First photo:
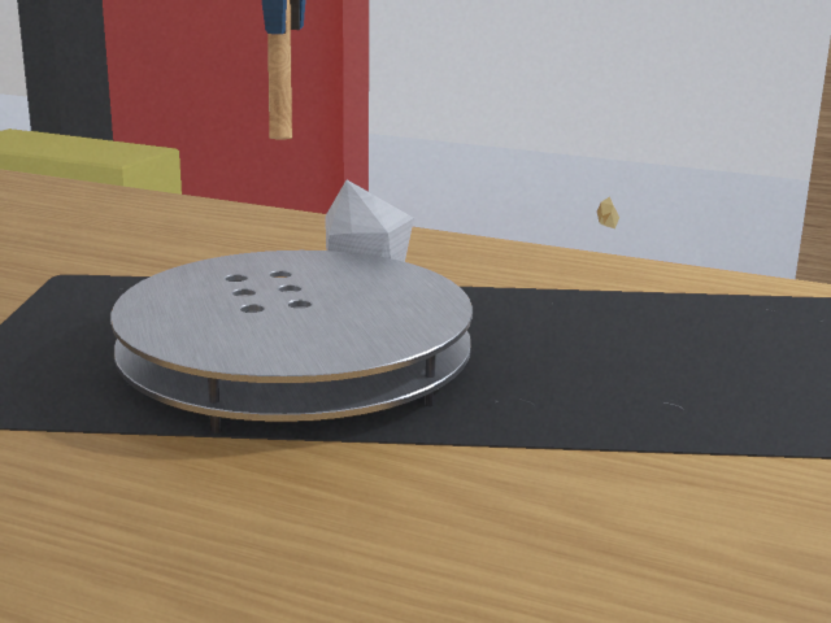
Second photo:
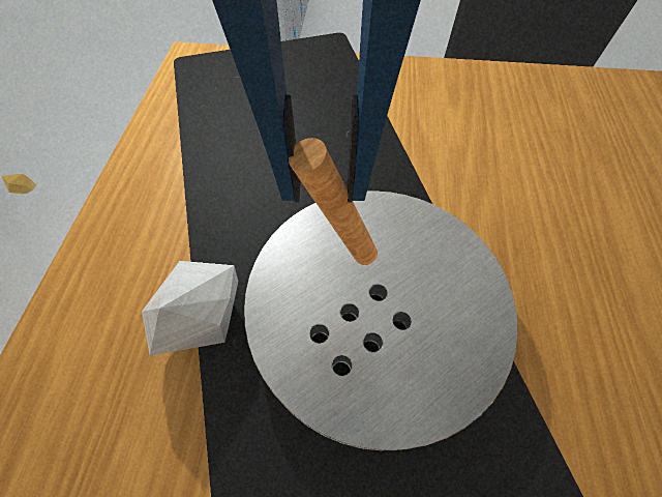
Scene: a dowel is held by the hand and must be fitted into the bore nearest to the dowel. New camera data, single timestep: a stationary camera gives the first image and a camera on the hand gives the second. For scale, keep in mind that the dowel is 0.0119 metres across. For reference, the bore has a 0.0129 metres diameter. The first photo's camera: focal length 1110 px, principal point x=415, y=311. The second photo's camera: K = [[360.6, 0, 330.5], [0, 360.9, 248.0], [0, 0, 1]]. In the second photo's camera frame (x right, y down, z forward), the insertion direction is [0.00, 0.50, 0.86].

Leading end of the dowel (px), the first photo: x=280, y=138
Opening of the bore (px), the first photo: x=289, y=288
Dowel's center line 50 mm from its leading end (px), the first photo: x=279, y=43
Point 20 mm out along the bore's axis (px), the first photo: x=289, y=254
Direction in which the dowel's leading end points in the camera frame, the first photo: [0.01, 1.00, 0.04]
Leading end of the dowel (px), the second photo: x=365, y=253
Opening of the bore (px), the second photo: x=349, y=312
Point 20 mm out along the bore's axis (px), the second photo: x=351, y=301
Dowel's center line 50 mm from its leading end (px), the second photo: x=337, y=205
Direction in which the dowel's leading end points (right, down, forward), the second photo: [0.30, 0.37, 0.88]
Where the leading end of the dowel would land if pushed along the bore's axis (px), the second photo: x=355, y=314
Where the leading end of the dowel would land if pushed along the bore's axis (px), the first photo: x=284, y=290
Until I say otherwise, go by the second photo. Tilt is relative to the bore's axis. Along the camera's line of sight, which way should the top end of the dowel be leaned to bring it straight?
Away from the camera
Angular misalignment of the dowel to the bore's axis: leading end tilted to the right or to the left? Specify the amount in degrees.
Right, 16 degrees
